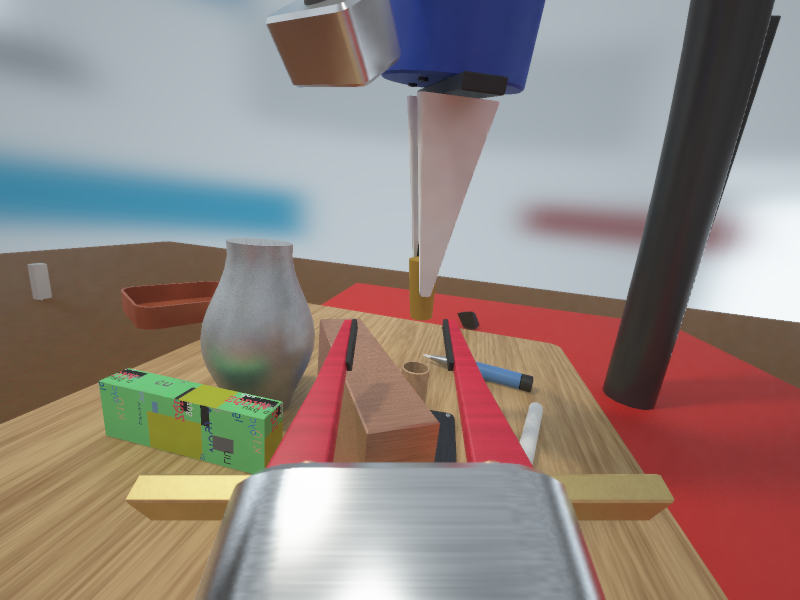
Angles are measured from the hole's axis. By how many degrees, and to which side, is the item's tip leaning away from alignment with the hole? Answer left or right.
4.7 degrees, right
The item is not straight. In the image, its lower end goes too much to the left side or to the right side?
right
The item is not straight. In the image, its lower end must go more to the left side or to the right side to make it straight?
left
